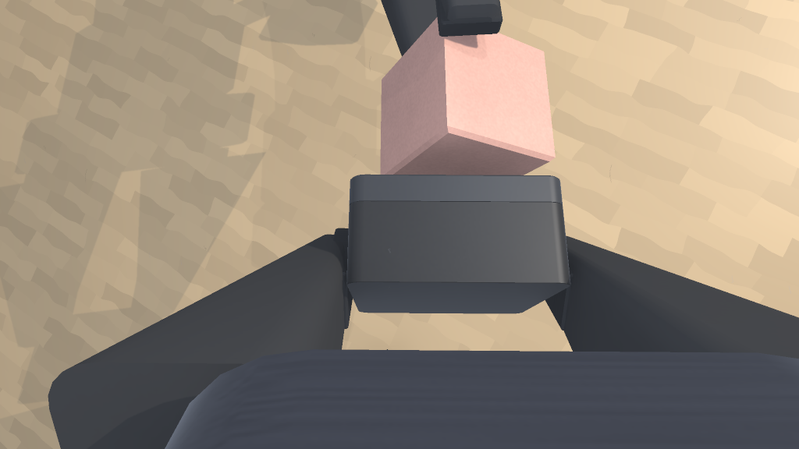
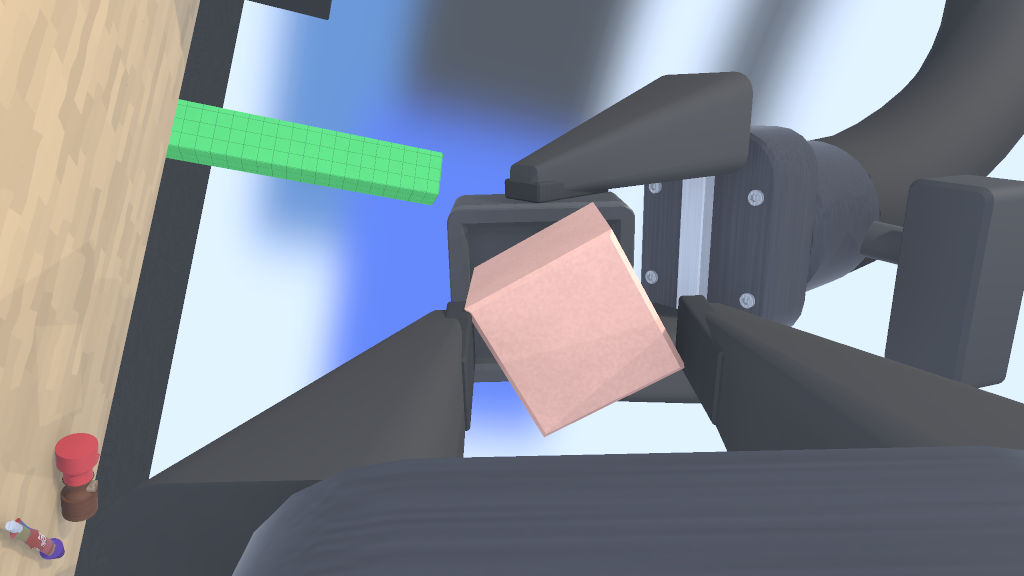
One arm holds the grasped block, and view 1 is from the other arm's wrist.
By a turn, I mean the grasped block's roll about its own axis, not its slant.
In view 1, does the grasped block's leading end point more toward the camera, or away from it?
Toward
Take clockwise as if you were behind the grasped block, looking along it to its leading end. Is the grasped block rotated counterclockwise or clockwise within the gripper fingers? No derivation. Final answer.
Counterclockwise
